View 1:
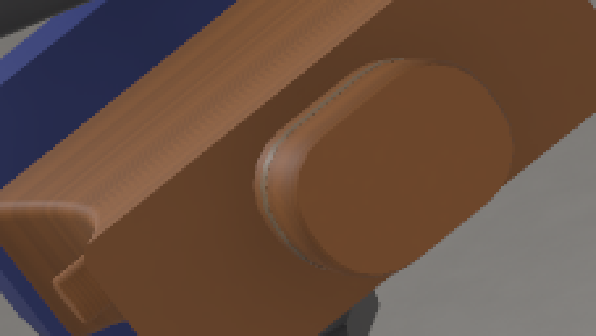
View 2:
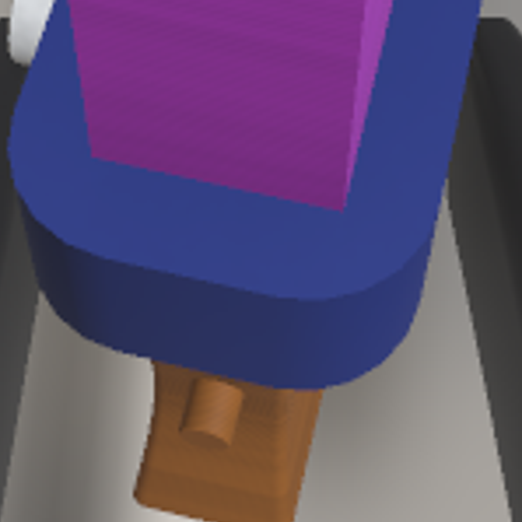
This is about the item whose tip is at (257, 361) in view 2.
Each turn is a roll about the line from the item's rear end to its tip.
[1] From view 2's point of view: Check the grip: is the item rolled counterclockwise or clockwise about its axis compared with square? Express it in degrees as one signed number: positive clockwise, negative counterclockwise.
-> 14

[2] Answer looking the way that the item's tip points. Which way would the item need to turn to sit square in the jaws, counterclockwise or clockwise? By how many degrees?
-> counterclockwise, 14 deg

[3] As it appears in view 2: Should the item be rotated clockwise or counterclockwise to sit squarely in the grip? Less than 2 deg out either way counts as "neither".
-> counterclockwise
